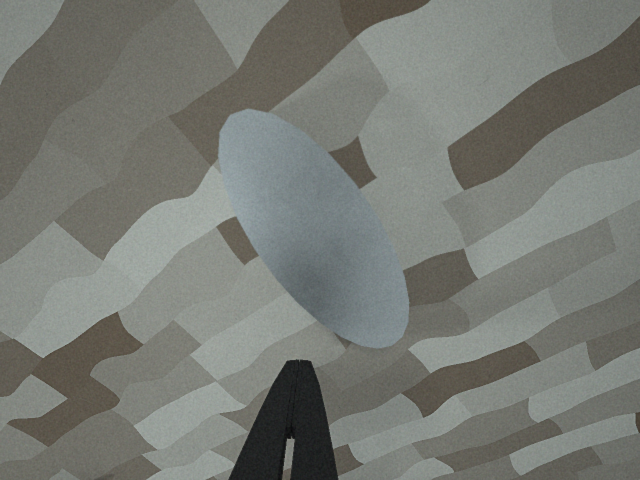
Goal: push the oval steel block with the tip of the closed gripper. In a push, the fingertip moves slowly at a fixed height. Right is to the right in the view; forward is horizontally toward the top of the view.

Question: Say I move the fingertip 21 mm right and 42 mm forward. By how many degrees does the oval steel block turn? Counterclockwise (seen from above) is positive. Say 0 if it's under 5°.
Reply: 21
